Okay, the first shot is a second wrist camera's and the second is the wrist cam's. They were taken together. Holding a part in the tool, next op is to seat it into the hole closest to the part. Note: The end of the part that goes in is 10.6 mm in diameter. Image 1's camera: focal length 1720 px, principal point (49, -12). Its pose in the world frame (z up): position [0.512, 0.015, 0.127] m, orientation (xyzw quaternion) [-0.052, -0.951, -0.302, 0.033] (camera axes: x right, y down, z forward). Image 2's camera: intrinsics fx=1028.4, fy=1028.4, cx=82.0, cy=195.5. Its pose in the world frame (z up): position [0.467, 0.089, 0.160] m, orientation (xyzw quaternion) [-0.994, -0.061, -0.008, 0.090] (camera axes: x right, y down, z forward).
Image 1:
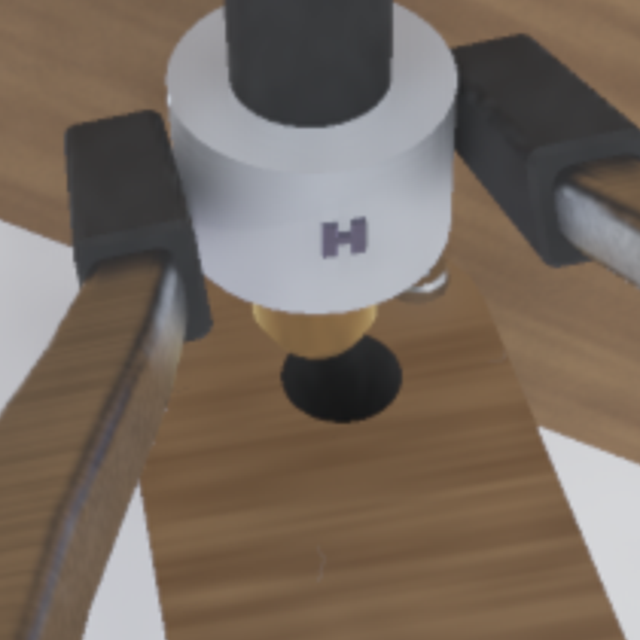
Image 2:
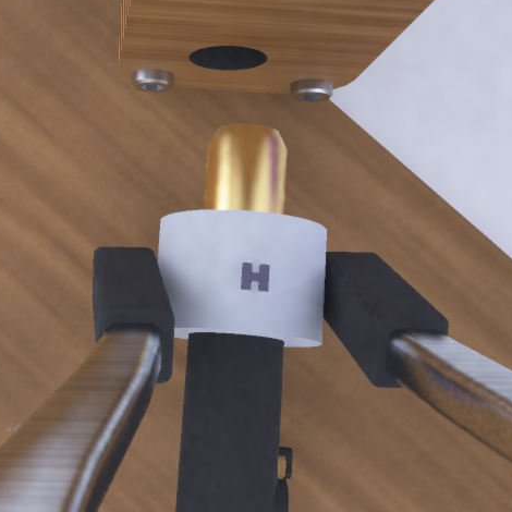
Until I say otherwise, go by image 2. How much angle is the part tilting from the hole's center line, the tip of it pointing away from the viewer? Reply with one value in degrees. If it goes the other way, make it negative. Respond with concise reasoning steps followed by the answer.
If it were straight, the part would be seen about 76° from end-on
It's seen about 74° from end-on
Its tail end leans 76 - 74 = 2° toward the viewer, so its tip points away from the viewer
Answer: 2
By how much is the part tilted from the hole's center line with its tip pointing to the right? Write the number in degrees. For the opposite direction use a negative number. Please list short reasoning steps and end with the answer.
Tip at (248, 132)
30 mm back along its center line: (234, 354)
If it were straight, that would be at (242, 355)
The difference has a component of 7.3 px to the left
At about 7.79 px/mm, that's 7.3 / 7.79 = 0.9 mm
Its tail end leans asin(0.9 / 30) = 2° that way, so its tip points to the right
Answer: 2
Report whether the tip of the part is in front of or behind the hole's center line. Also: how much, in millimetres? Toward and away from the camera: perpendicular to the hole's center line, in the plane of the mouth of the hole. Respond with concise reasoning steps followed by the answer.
Image 2: tip at (248, 132), hole at (227, 58)
Image 1: tip at (314, 320), hole at (341, 375)
Let g be the gap along the axis, d the offset away from image 2's camera, and s the offset to the right in image 2
s ≈ 3.1 mm
In image 2 it looks 9.9 mm out along the axis: 0.95 g + 0.31 d = 9.9
In image 1 it looks 4.6 mm out along the axis: 0.66 g + 0.71 d - 0.25 s = 4.6
Solving: g = 11.4 mm, d = -3.0 mm
Answer: 3.0 mm in front
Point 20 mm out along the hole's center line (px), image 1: (330, 216)
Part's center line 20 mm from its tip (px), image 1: (311, 149)
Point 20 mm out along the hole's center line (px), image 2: (223, 198)
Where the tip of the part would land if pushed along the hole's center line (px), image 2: (250, 52)
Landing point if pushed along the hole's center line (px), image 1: (321, 408)
